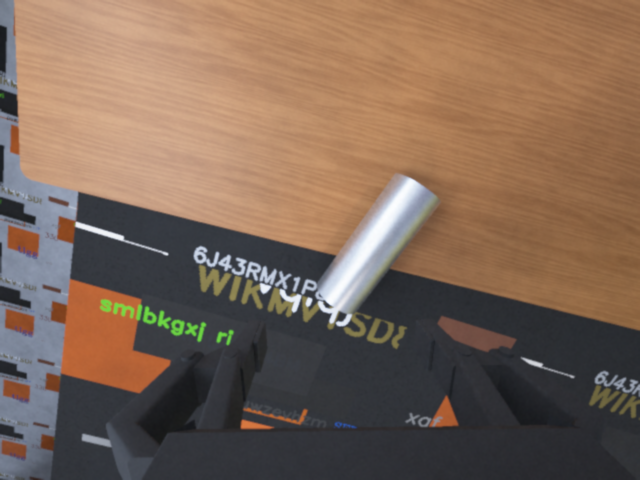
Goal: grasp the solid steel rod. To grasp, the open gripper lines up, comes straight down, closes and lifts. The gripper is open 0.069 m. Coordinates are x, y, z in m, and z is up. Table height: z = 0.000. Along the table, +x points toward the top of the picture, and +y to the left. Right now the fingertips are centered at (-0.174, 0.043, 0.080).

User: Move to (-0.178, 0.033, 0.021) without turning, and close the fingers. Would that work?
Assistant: No.
